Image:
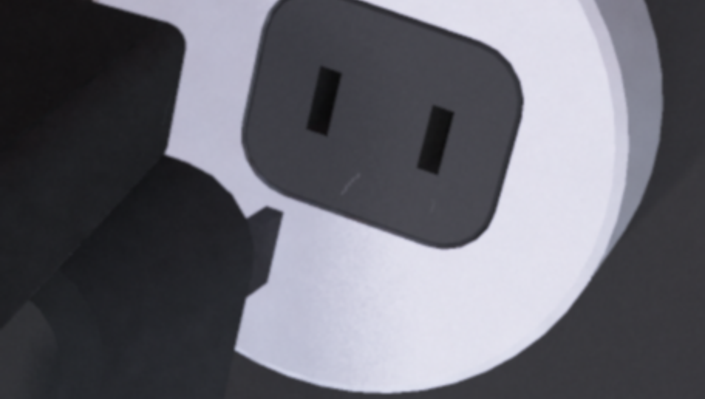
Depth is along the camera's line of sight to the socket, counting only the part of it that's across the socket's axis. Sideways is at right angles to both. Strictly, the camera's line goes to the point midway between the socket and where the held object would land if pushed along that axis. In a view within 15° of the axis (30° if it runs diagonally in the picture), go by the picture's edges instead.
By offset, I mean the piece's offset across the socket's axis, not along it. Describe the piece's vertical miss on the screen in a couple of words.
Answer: Too far up
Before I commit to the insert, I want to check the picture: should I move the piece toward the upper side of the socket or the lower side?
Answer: Move it toward the lower side in the picture.
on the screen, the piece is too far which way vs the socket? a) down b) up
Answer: b
